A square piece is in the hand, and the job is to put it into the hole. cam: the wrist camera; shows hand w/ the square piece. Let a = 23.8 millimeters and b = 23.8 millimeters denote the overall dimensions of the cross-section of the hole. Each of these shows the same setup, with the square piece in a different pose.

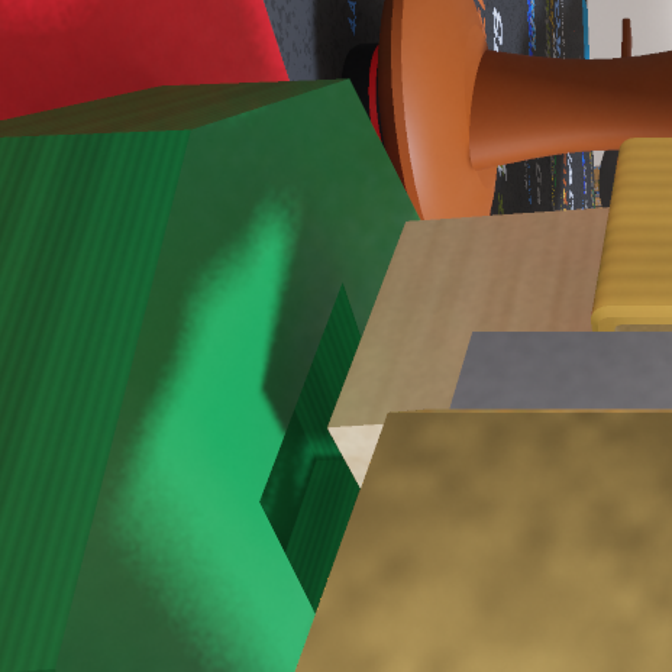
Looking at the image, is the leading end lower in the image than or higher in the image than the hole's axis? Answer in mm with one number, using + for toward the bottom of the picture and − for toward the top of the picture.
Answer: -5.4
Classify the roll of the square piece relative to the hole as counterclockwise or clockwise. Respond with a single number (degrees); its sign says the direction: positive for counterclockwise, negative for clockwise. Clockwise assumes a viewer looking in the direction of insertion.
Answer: 2.1
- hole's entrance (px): [344, 474]
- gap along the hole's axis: 6.6 mm

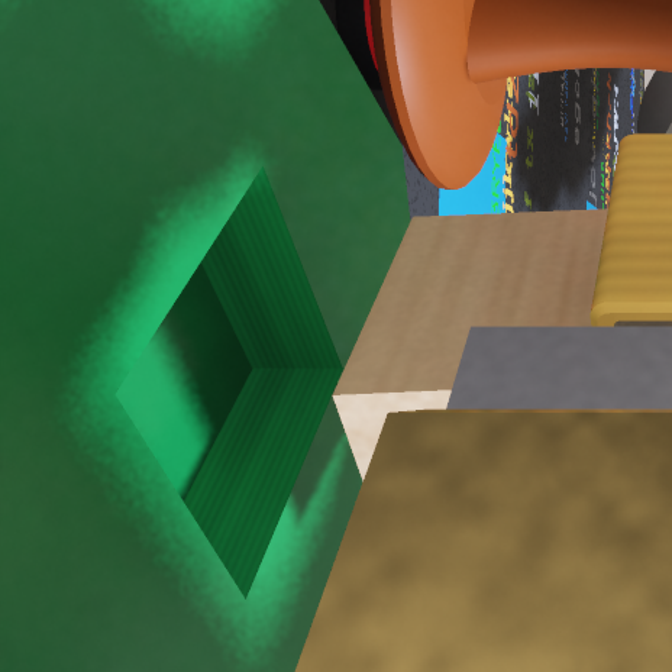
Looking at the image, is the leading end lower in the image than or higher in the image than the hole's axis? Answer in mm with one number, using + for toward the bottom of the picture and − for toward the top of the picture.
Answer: 1.9
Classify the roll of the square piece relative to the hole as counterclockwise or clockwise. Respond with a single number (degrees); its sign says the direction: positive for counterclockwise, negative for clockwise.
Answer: -6.1
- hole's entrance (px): [254, 378]
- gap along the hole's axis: 9.9 mm
